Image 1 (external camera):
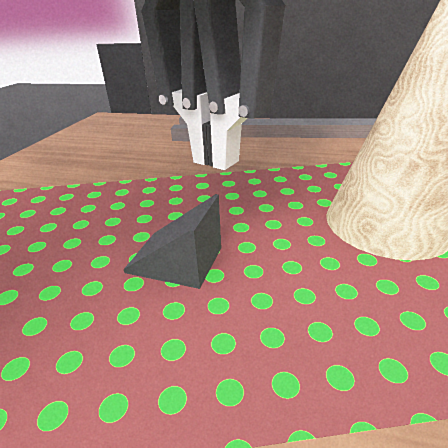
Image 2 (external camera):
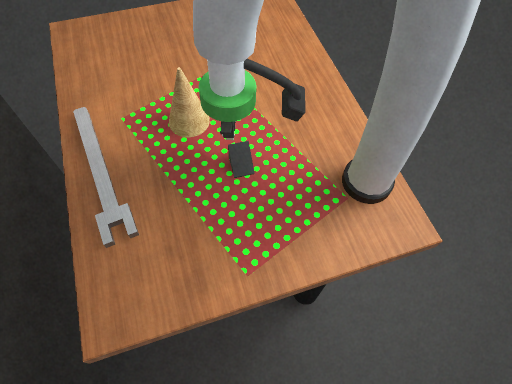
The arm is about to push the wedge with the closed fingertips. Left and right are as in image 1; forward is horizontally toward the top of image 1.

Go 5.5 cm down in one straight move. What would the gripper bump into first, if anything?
The wedge
